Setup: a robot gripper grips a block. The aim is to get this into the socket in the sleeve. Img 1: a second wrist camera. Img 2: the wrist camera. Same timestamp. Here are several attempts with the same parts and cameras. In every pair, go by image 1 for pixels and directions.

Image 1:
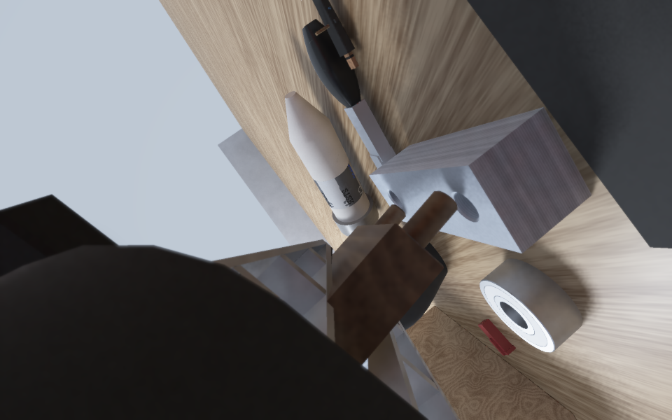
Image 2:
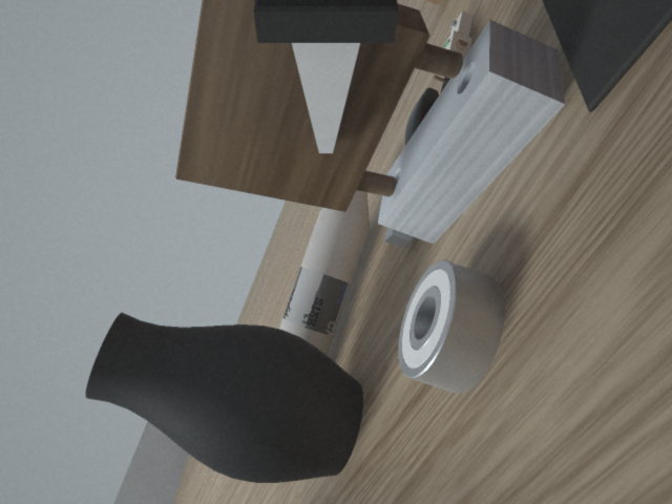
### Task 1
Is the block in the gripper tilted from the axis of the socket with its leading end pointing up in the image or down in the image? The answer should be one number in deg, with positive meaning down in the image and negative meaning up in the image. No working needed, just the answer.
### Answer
-11

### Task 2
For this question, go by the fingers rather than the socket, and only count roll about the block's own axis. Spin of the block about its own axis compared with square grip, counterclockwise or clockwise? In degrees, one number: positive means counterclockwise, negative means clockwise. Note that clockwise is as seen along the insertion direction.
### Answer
11

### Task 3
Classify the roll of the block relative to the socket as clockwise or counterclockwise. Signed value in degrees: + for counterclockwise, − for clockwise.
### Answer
11
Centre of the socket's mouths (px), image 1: (421, 202)
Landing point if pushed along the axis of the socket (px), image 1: (421, 202)
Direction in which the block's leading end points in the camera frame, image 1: [0.67, -0.74, 0.08]
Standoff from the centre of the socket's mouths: 2 mm

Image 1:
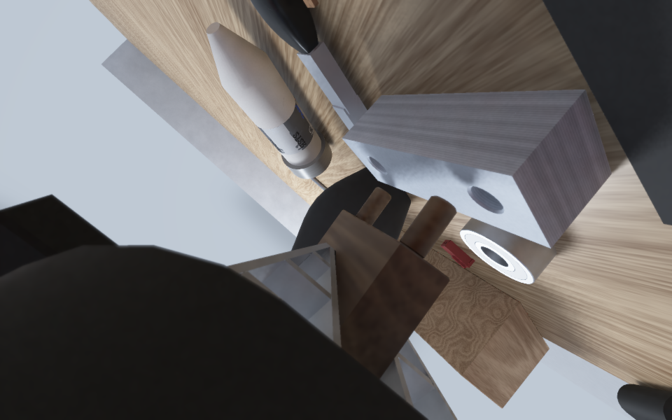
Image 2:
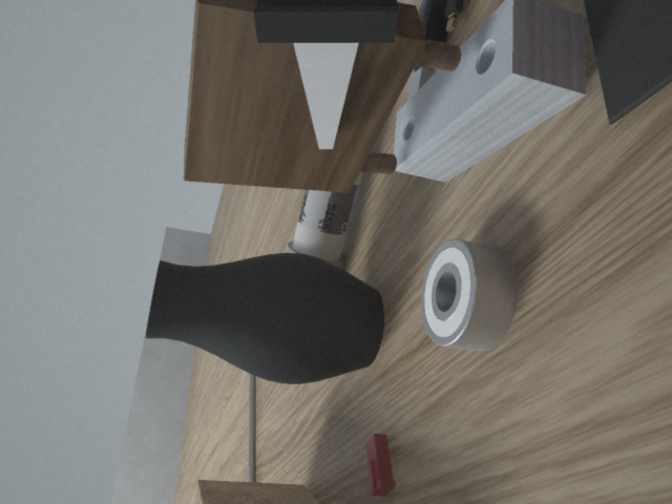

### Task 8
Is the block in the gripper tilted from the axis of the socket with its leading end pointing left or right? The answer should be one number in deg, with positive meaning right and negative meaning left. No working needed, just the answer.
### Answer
-6

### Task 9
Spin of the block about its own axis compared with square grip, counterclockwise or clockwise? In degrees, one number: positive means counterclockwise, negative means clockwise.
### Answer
0

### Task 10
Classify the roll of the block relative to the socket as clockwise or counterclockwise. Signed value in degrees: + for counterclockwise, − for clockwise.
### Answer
19
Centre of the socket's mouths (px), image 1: (419, 179)
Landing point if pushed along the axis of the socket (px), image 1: (416, 186)
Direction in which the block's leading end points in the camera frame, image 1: [0.59, -0.81, 0.01]
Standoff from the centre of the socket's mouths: 4 mm

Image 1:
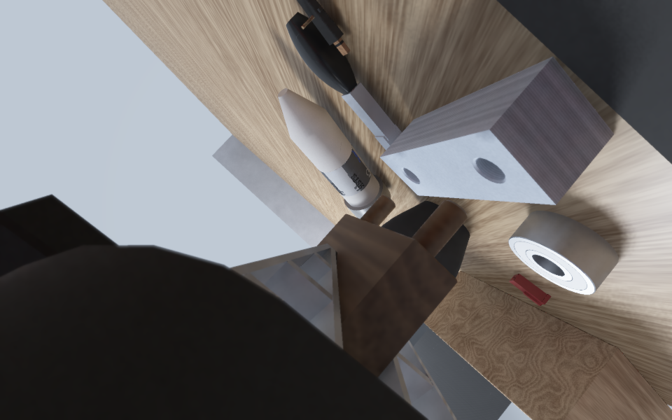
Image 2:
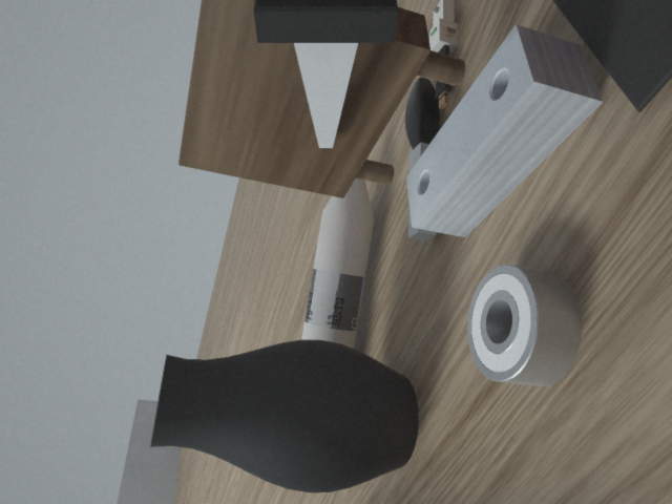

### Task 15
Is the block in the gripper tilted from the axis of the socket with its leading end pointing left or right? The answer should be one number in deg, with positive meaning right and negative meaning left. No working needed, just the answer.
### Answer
0

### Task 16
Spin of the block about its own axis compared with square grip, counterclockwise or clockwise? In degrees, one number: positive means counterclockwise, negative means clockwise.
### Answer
0

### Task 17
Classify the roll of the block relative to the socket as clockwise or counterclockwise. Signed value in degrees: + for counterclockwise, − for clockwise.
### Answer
0
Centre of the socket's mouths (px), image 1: (441, 173)
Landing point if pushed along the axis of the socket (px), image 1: (441, 173)
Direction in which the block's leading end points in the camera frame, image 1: [0.67, -0.74, 0.08]
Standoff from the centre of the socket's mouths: 12 mm
